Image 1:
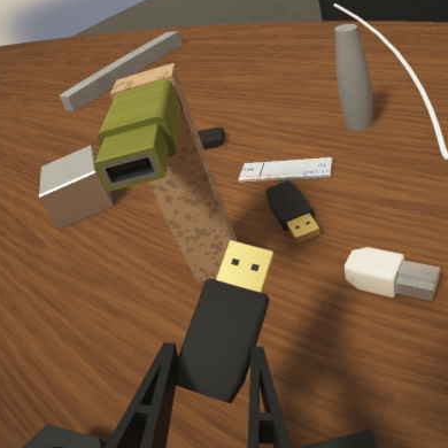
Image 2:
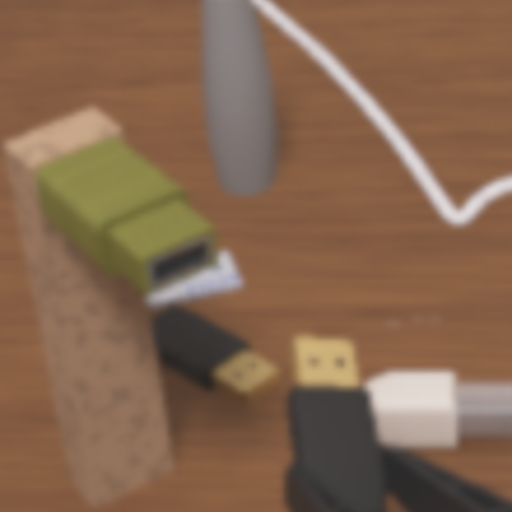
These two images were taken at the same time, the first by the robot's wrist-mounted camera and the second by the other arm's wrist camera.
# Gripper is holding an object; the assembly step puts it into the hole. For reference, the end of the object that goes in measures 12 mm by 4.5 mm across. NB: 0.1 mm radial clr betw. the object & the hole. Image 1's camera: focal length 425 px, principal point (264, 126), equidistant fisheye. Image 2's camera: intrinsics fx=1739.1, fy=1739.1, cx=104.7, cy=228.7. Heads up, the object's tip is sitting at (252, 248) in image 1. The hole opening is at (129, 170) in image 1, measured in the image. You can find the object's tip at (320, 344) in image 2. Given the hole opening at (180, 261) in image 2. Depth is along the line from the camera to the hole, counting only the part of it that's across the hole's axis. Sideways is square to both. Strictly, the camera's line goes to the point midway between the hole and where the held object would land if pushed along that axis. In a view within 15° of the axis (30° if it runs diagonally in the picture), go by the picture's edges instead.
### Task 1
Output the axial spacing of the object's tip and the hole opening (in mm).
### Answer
8.9
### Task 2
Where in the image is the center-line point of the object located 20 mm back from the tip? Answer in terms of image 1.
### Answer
(228, 318)
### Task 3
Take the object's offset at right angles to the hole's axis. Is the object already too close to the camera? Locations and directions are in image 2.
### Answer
No
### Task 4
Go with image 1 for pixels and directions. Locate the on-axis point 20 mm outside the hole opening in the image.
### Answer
(117, 221)
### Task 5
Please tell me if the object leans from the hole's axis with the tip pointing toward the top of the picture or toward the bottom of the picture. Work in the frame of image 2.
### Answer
up
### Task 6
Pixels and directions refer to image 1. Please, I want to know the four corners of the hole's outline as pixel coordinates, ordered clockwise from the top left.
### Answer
(104, 168), (148, 157), (154, 172), (112, 183)
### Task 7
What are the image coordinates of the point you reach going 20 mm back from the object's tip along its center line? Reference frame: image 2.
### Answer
(333, 428)
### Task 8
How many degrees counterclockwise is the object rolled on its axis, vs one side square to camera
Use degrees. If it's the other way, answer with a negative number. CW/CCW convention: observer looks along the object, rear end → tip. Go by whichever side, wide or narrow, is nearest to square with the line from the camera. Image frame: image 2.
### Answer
-21
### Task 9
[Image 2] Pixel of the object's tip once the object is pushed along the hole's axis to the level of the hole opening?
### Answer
(295, 324)
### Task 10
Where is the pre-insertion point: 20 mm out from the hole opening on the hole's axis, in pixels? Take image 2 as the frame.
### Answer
(236, 309)
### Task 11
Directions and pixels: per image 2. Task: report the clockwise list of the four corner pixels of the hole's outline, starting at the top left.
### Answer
(152, 264), (205, 240), (208, 259), (155, 283)
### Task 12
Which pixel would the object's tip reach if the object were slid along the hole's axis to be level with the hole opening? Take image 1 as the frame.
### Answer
(248, 226)
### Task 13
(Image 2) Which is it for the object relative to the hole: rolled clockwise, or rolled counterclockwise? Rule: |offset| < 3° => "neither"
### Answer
clockwise
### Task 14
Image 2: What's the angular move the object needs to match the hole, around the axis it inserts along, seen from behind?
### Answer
13 degrees counterclockwise
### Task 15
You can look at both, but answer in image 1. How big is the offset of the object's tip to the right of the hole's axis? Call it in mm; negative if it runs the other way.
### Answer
32.4
